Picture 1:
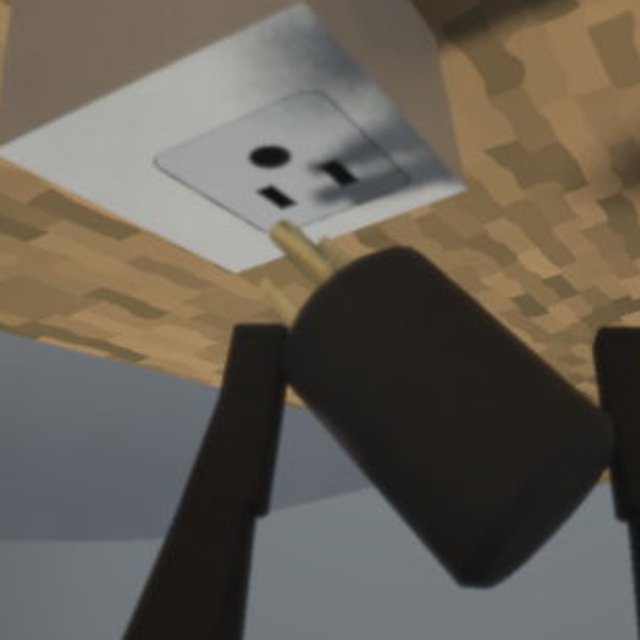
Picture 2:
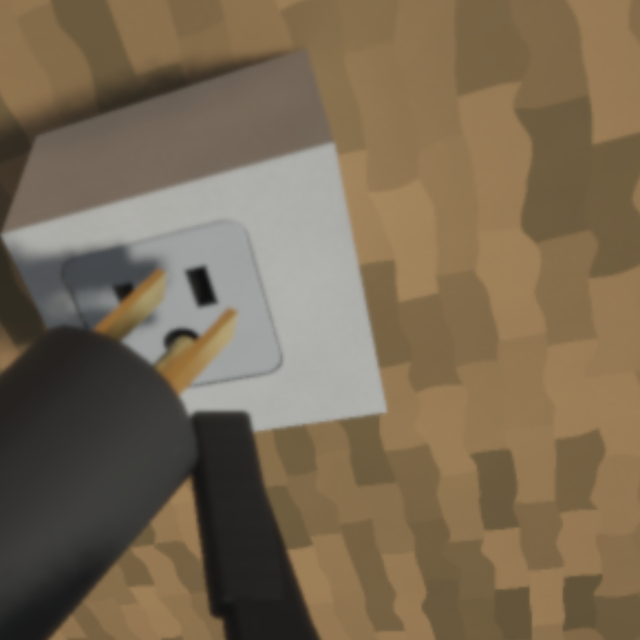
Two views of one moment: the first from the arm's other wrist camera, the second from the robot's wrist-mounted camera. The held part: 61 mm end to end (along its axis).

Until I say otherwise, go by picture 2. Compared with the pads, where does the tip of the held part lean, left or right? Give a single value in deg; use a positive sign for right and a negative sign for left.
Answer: 42
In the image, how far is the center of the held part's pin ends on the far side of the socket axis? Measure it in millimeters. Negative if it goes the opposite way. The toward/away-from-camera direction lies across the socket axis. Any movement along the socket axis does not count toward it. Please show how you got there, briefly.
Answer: Picture 2: tip at [194, 323], socket at [173, 317]
Picture 1: tip at [288, 250], socket at [291, 173]
Let g be the gap along the axis, d the offset away from picture 2's camera, and s the offset to the right in picture 2
s ≈ 3.4 mm
In picture 2 it looks 0.7 mm out along the axis: 0.62 g + 0.78 d - 0.02 s = 0.7
In picture 1 it looks 13.1 mm out along the axis: 0.84 g - 0.53 d + 0.14 s = 13.1
Solving: g = 10.4 mm, d = -7.3 mm
Final answer: -7.3
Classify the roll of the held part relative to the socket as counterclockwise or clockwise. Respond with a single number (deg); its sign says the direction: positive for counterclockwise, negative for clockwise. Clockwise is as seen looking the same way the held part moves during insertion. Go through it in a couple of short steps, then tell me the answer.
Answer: Across its tip, its midline runs from [157, 302] to [232, 345]
Matched to the socket, that would run from [159, 315] to [231, 331]
So it's rolled about 23° clockwise
Final answer: -23
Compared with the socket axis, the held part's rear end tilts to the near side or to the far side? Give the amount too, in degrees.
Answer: Far side, 9°
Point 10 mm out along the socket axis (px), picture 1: [295, 224]
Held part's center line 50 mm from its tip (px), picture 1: [492, 456]
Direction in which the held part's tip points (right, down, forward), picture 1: [-0.66, -0.57, 0.49]
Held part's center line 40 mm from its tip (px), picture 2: [23, 498]
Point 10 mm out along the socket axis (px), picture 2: [171, 355]
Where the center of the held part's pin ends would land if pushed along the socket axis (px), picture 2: [194, 284]
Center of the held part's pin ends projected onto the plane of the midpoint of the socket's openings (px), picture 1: [284, 197]
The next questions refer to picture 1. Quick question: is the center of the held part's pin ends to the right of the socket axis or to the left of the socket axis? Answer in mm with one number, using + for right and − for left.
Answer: -1.4
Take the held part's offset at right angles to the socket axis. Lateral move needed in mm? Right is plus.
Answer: 1.4 mm
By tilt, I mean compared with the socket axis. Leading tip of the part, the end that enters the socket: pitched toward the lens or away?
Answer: Away
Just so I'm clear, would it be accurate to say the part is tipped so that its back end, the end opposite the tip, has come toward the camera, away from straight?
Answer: Yes
